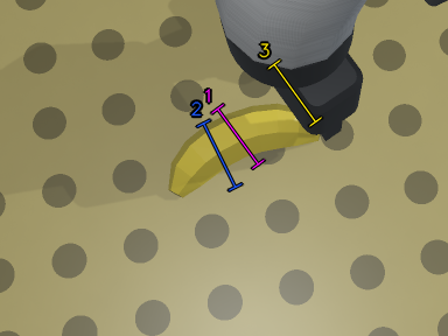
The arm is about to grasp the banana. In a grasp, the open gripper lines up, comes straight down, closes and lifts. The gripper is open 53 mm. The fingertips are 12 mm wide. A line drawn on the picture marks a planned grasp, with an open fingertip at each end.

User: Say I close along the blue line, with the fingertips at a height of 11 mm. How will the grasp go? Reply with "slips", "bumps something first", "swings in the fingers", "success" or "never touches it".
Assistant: success
